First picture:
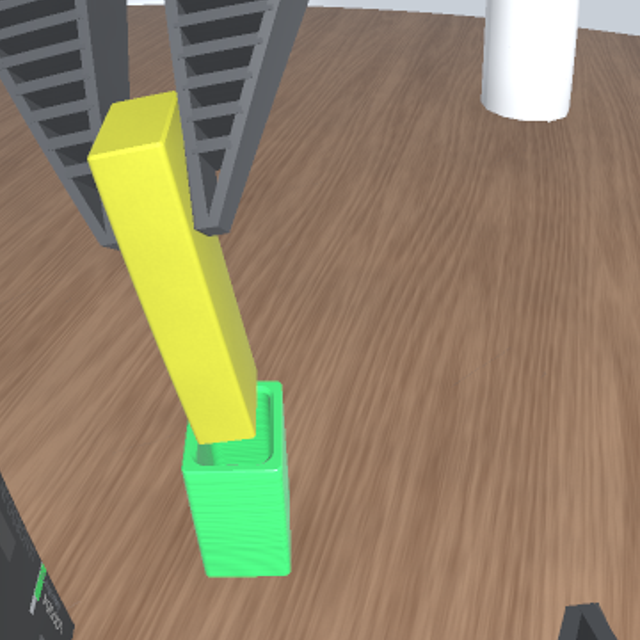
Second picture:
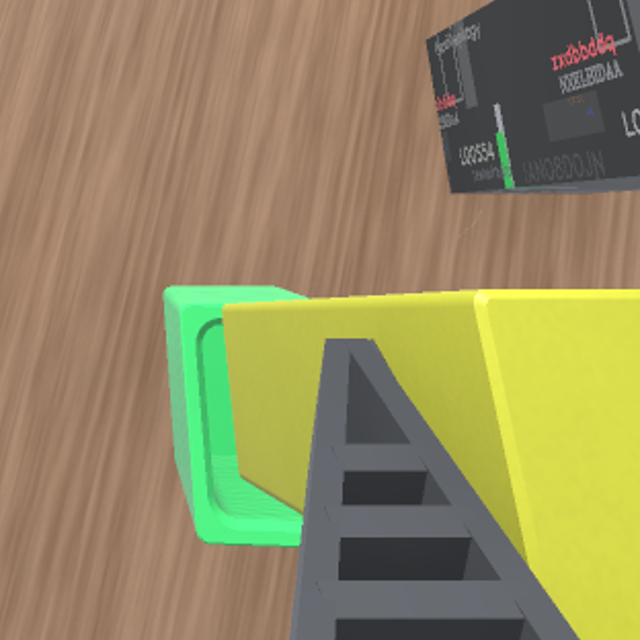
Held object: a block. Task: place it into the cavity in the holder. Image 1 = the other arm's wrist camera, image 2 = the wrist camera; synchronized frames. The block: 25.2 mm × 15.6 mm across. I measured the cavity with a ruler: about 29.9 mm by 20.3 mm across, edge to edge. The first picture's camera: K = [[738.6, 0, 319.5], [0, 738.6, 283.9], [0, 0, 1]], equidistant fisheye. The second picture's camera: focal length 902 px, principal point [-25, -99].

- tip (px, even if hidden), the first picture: [228, 406]
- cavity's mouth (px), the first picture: [234, 423]
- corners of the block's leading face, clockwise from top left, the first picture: [205, 378], [255, 371], [253, 437], [200, 444]
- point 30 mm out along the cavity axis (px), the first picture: [223, 341]
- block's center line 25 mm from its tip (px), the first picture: [205, 339]
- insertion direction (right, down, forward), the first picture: [0.02, 0.83, 0.55]
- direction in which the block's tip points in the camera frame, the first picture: [0.15, 0.77, 0.62]
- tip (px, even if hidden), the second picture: [276, 388]
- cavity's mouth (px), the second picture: [268, 421]
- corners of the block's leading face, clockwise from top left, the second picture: [224, 308], [309, 308], [333, 475], [242, 475]
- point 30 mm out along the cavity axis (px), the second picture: [304, 463]
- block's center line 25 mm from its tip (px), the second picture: [332, 402]
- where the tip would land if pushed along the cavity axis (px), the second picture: [263, 376]
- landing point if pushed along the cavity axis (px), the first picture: [233, 441]
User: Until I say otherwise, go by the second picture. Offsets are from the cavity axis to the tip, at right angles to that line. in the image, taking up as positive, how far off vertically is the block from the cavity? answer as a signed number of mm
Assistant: +6.9 mm
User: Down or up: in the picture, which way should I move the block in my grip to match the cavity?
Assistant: down
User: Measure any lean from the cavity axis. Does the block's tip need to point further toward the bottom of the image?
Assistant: No
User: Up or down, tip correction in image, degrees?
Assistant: Up 5°
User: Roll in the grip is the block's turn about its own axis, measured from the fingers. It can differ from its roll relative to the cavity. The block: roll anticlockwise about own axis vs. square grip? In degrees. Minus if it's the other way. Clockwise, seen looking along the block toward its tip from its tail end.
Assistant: 0
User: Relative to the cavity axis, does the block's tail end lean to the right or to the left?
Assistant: right
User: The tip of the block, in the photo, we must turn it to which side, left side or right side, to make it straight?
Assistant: right
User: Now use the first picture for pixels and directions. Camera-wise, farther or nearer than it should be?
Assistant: Nearer
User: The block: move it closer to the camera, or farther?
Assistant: Farther
